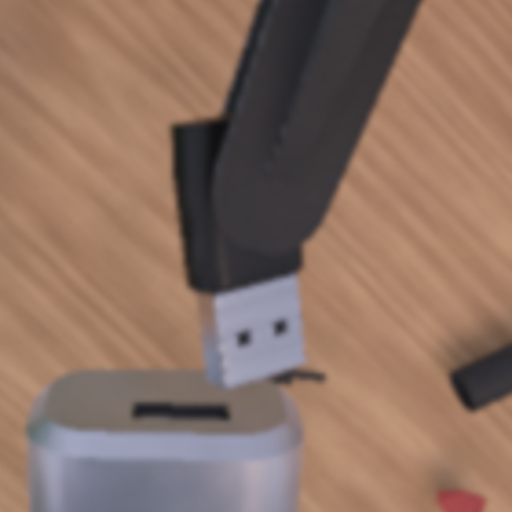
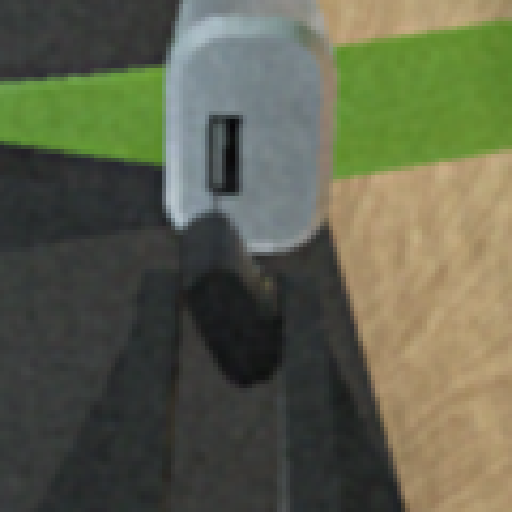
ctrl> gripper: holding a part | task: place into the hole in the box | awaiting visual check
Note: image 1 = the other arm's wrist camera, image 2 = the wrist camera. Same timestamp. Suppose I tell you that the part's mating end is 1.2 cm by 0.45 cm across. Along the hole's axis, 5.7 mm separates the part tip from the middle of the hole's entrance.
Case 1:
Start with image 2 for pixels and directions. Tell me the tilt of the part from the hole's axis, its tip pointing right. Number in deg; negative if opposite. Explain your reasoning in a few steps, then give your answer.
Tip at (218, 234)
30 mm back along its center line: (232, 322)
If it were straight, that would be at (211, 359)
The difference has a component of 19.0 px right
At about 9.14 px/mm, that's 19.0 / 9.14 = 2.1 mm
Its rear end leans asin(2.1 / 30) = 4° that way, so its tip points left
=> -4

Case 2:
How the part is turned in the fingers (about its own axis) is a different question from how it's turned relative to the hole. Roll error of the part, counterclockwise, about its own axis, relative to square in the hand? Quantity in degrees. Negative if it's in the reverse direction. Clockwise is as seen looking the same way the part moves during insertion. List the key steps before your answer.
Across its tip, its midline runs from (204, 242) to (233, 226)
Square in the fingers, that would run from (202, 234) to (235, 234)
So it's rolled about 30° counterclockwise
=> 30

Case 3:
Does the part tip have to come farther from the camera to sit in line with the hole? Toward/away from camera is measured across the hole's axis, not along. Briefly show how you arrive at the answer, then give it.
Image 2: tip at (218, 234), hole at (224, 155)
Image 1: tip at (256, 373), hole at (180, 411)
Let g be the gap along the axis, d the offset away from image 2's camera, and s the offset to the right in image 2
s ≈ -0.2 mm
In image 2 it looks 10.7 mm out along the axis: 0.38 g + 0.92 d = 10.7
In image 1 it looks 5.0 mm out along the axis: 0.9 g + 0.44 s = 5.0
Solving: g = 5.7 mm, d = 9.3 mm
=> no

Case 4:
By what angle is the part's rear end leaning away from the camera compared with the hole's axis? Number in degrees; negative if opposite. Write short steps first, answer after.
Tip at (218, 234)
30 mm back along its center line: (232, 322)
If it were straight, that would be at (211, 359)
The difference has a component of 36.1 px closer to the camera
At about 8.13 px/mm, that's 36.1 / 8.13 = 4.4 mm
Its rear end leans asin(4.4 / 30) = 8° that way, so its tip points farther from the camera
=> -8

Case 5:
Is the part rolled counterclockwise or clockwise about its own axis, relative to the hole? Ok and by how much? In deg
29° counterclockwise

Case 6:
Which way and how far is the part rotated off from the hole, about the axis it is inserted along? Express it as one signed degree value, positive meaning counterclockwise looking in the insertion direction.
+29°

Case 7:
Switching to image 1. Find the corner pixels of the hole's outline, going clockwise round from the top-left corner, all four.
(133, 402), (228, 404), (230, 421), (131, 419)

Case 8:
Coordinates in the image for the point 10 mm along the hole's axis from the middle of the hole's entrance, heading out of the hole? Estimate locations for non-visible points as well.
(182, 337)

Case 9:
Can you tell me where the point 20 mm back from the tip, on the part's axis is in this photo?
(238, 214)

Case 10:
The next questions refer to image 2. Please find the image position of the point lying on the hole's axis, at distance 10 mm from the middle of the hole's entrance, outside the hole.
(222, 185)

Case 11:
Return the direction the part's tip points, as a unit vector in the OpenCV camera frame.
[-0.05, -0.10, 0.99]

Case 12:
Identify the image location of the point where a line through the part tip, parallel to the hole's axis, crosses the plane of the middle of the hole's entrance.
(219, 216)

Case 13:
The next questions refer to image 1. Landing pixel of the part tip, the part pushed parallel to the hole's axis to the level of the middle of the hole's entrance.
(254, 414)

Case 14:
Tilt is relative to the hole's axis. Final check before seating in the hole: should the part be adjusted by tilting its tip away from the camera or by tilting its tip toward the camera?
It should be adjusted by tilting its tip 4° away from the camera.

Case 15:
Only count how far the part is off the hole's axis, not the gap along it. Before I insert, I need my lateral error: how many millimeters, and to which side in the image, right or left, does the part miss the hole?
9.3 mm, right
